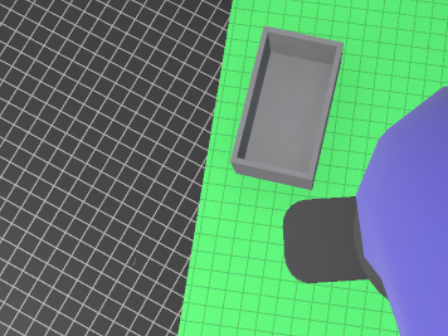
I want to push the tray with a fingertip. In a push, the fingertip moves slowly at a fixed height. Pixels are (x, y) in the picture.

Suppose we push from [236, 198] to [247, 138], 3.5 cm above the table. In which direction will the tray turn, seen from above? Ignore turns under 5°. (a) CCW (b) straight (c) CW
c

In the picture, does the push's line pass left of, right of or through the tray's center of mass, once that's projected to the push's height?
Left of it

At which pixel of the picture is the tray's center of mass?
[288, 111]
